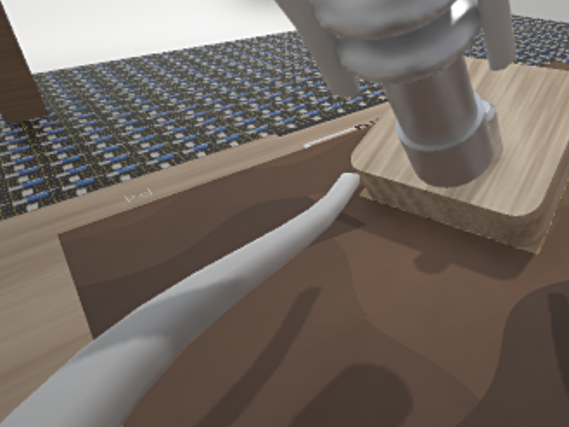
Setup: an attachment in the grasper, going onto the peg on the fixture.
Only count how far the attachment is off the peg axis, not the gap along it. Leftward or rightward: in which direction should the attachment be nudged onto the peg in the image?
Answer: Rightward
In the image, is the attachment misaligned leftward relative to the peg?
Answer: Yes
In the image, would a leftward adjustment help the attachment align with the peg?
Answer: No
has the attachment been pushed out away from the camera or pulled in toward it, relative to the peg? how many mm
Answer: pulled in toward the camera, 40 mm
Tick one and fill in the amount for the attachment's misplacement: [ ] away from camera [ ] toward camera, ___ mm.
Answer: Toward camera, 40 mm
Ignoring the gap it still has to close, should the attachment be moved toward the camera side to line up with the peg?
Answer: No
